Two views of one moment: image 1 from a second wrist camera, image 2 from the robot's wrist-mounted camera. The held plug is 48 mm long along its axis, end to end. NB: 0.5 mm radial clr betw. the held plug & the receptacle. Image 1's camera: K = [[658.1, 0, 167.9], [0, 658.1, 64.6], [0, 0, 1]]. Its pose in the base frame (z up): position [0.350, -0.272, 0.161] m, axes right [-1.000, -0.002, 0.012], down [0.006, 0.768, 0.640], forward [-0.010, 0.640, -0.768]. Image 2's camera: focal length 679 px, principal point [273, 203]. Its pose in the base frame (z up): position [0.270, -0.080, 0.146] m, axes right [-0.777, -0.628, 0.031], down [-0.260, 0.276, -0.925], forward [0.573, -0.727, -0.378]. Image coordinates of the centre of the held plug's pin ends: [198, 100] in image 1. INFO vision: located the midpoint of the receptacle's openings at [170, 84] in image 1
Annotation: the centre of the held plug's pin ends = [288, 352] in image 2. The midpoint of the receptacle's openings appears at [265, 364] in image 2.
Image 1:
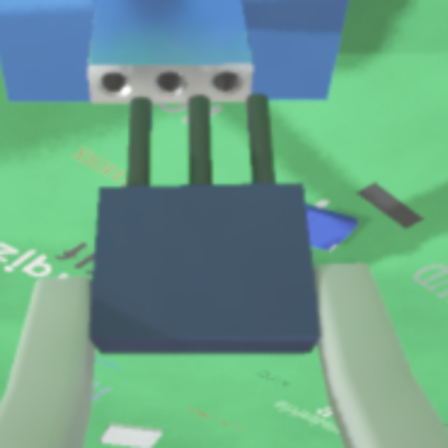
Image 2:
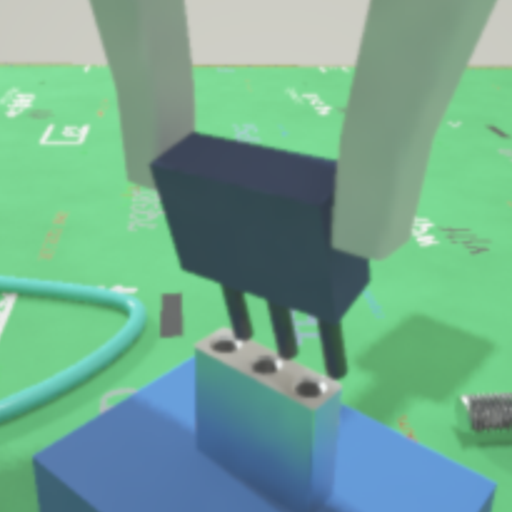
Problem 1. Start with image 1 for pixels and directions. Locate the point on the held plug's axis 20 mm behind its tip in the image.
[200, 190]

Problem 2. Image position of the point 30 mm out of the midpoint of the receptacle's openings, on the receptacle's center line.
[172, 195]

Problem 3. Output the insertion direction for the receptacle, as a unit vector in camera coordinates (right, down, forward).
[-0.01, -0.64, 0.77]

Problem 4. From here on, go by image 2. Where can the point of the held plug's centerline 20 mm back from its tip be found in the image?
[273, 282]

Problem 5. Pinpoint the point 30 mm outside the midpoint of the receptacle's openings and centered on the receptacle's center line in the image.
[268, 243]

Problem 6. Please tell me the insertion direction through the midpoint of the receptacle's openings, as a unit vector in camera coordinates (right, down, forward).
[-0.03, 0.93, 0.38]

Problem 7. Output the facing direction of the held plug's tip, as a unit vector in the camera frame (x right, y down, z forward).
[0.16, 0.82, 0.55]

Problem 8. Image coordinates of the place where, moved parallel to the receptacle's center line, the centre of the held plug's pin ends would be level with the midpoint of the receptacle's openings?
[287, 374]

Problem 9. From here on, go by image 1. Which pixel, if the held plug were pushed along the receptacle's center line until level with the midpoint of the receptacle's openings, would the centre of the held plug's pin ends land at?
[197, 82]

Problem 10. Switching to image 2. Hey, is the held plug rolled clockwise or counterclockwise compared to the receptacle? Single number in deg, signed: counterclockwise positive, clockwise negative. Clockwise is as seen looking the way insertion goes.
4

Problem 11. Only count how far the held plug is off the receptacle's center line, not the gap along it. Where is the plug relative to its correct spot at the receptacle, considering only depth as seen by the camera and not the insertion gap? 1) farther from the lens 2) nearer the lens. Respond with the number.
2

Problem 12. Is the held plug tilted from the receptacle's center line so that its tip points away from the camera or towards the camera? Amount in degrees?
12° away

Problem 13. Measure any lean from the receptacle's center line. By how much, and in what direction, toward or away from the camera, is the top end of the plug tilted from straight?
12° toward the camera

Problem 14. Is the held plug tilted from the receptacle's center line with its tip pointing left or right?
right

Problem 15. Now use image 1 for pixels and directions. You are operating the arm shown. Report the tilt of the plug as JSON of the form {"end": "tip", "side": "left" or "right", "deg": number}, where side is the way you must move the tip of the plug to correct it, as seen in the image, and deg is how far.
{"end": "tip", "side": "left", "deg": 2}

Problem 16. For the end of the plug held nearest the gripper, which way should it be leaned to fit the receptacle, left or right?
right
